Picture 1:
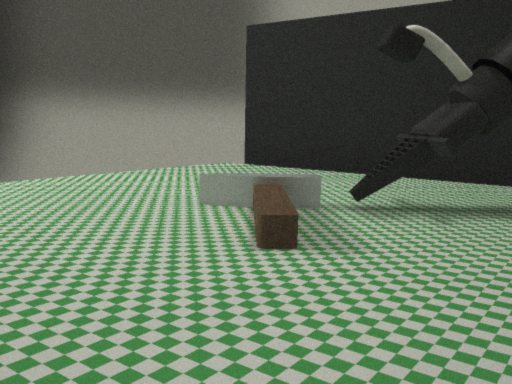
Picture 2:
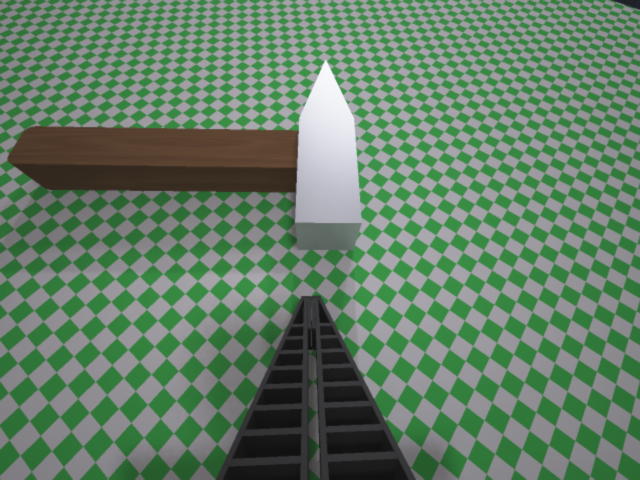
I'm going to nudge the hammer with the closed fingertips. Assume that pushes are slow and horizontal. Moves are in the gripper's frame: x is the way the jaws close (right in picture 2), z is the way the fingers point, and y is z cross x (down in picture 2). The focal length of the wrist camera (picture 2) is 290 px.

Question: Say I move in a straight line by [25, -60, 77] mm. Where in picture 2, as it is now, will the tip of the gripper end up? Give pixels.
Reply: [346, 151]

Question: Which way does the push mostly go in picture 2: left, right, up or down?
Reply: up

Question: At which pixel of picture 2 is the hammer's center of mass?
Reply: [313, 163]

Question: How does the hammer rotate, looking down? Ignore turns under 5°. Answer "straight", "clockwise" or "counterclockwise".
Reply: counterclockwise

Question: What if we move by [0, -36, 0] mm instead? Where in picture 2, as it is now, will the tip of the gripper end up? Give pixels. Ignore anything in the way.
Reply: [309, 239]
